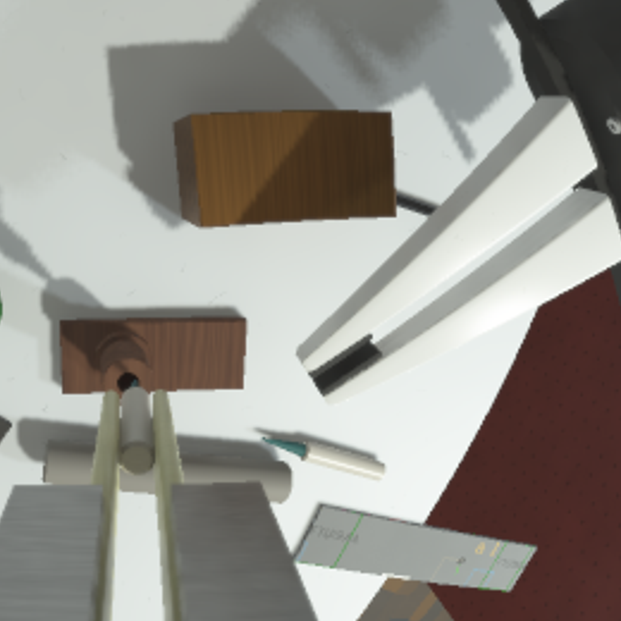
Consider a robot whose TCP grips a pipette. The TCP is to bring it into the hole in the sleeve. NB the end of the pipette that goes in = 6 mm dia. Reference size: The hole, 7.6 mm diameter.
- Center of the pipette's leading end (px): (135,381)
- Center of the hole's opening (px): (128,383)
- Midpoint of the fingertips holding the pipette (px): (136,425)
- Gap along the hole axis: 1.8 mm
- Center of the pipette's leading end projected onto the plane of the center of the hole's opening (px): (135,379)
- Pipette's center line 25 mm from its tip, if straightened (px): (142,410)

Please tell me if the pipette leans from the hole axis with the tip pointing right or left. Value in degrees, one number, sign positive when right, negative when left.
+4

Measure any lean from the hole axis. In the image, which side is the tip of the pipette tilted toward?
Right

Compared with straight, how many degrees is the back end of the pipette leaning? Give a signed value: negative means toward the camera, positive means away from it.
-5°

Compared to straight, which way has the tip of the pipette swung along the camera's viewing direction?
Away from the camera
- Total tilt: 6 deg
